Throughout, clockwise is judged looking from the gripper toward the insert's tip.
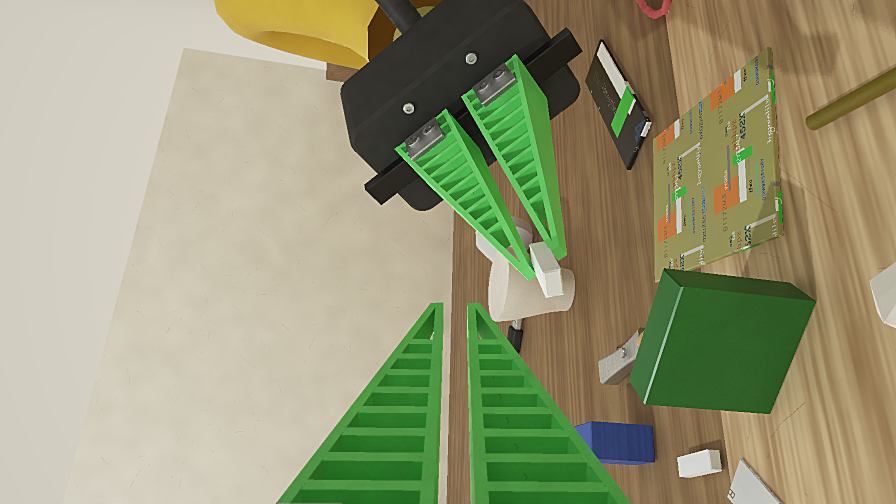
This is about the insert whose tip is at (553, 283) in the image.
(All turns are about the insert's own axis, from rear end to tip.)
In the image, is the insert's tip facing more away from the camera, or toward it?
toward
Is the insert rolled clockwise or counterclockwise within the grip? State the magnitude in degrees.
counterclockwise, 27.7°
